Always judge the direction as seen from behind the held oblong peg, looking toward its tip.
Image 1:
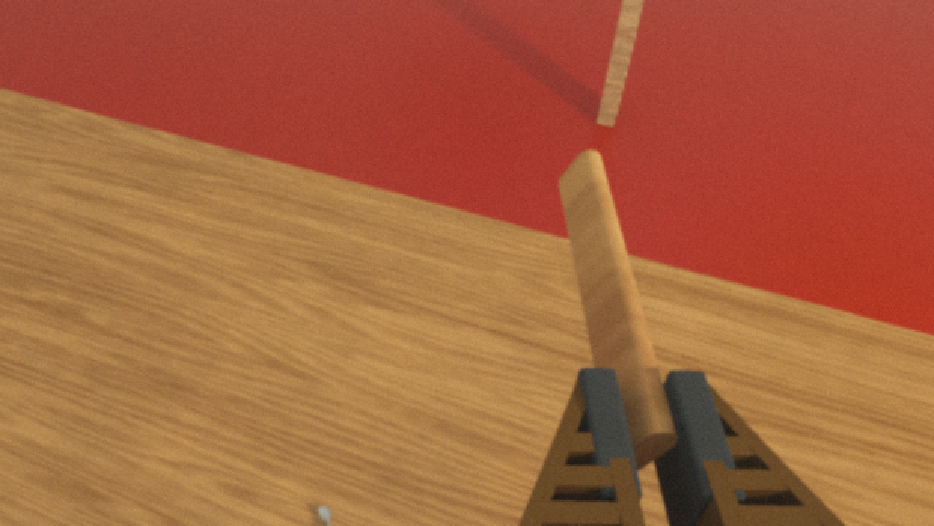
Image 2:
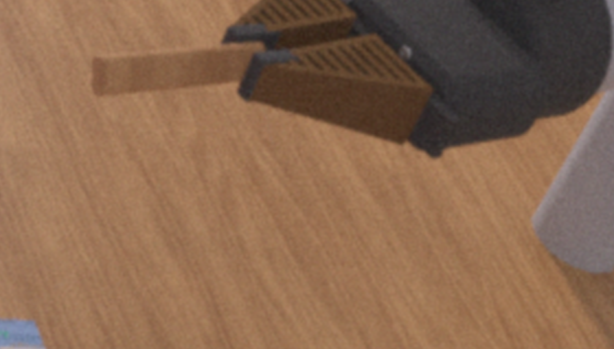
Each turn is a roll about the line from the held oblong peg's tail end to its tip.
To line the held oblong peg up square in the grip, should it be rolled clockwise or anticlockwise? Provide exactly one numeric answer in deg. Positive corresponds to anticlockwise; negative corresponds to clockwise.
24
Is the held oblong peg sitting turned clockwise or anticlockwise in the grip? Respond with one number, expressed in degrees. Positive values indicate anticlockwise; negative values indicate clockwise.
-24
